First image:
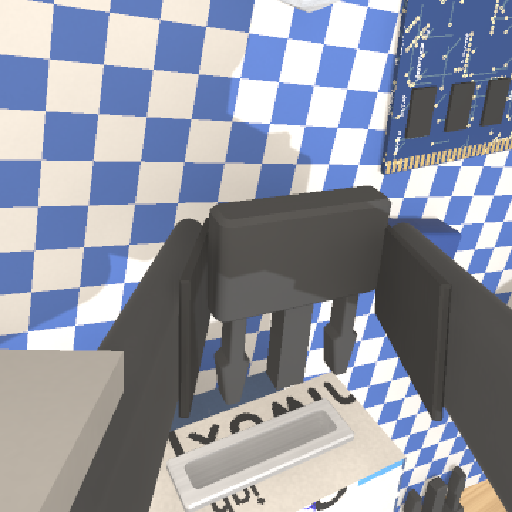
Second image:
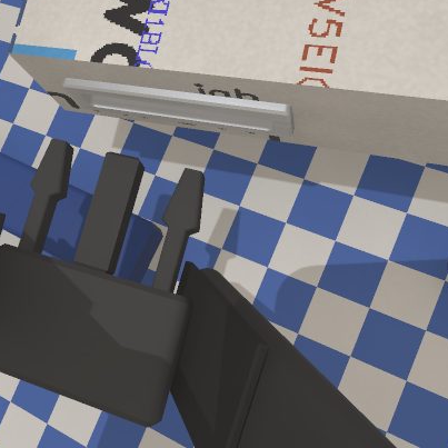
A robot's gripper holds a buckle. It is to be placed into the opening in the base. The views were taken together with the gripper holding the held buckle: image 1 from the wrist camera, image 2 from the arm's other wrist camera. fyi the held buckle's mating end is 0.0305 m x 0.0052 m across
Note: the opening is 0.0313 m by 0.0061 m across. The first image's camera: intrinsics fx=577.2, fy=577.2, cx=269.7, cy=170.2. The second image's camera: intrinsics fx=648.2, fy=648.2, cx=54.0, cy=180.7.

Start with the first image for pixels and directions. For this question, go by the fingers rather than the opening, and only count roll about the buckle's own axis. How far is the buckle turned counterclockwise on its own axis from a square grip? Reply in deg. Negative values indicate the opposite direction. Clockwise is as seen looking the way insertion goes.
24
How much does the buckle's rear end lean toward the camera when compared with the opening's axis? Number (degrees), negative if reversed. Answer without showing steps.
-1
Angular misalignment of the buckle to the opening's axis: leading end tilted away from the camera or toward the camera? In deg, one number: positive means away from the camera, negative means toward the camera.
-1
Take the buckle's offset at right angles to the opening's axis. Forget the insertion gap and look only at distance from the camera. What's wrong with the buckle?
Too far from the camera.
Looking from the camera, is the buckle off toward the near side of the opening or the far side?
Far side
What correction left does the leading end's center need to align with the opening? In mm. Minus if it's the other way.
3.1
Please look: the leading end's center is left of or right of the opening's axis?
Right
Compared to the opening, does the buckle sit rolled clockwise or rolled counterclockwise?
Clockwise
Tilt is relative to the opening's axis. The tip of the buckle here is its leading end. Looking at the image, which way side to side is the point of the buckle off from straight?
Left
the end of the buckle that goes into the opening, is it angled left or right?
left
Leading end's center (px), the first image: [284, 379]
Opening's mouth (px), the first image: [264, 446]
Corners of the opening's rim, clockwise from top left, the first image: [182, 464], [322, 408], [339, 428], [194, 491]
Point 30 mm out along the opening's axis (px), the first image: [272, 321]
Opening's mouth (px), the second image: [173, 111]
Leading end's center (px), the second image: [126, 157]
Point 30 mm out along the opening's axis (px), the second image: [127, 294]
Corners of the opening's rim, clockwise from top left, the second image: [78, 93], [272, 118], [274, 131], [90, 106]
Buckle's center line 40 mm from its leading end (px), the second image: [59, 384]
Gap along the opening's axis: 7.1 mm
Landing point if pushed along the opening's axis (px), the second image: [136, 120]
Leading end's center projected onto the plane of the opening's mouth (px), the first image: [282, 405]
